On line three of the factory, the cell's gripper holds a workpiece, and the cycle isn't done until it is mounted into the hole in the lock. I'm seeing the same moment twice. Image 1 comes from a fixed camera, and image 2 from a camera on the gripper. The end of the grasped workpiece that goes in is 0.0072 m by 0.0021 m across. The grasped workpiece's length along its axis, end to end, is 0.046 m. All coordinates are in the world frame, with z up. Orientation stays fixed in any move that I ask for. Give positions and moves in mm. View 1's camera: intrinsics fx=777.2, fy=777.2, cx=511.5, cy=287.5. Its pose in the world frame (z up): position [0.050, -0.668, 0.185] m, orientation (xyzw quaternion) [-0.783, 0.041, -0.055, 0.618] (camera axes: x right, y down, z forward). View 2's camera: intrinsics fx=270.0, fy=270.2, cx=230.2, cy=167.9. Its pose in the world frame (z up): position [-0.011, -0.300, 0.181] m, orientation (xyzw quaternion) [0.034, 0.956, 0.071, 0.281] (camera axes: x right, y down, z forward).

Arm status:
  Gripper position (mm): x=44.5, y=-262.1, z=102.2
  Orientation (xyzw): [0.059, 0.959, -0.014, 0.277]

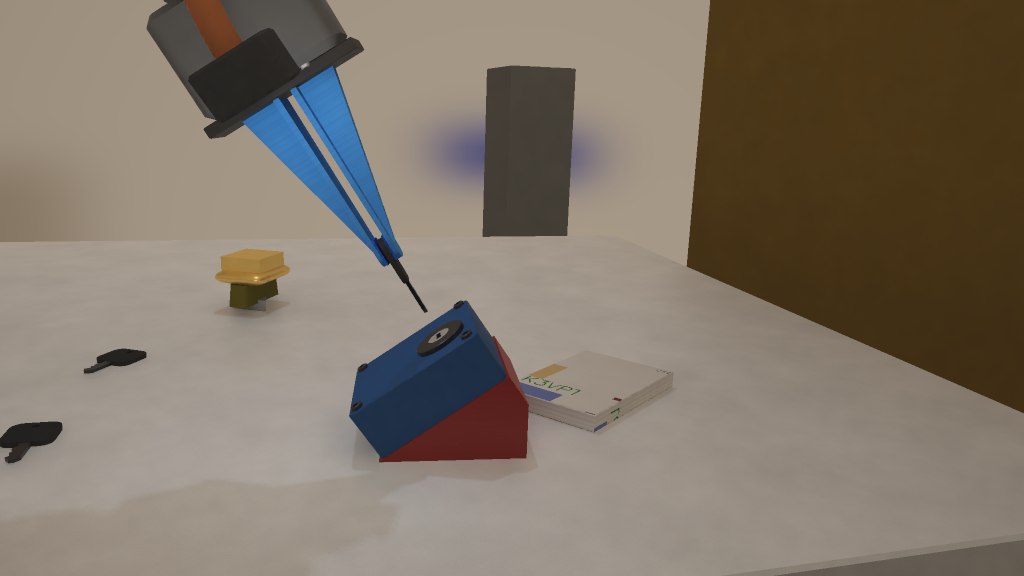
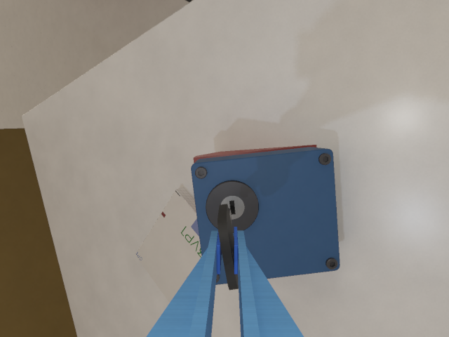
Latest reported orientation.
[0.059, 0.959, -0.014, 0.277]
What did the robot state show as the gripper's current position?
x=44.5, y=-262.1, z=102.2
